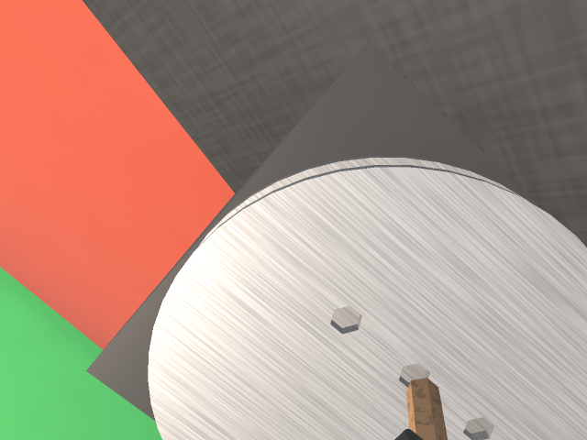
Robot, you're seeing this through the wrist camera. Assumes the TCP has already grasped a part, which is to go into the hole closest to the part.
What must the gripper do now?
Swing the part's rear end 7 degrees right and 4 degrees towards the camera, pivoting on its tip. Shift the part 0.0009 m left. Then guide it straight in.
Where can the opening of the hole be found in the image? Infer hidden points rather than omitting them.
[414, 376]
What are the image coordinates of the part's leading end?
[422, 389]
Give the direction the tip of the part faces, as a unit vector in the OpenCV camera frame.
[0.16, -0.39, 0.91]
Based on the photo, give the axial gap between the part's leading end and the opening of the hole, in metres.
0.0054 m
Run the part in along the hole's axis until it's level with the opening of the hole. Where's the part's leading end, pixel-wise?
[417, 374]
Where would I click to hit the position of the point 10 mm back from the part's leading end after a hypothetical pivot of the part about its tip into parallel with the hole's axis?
[431, 421]
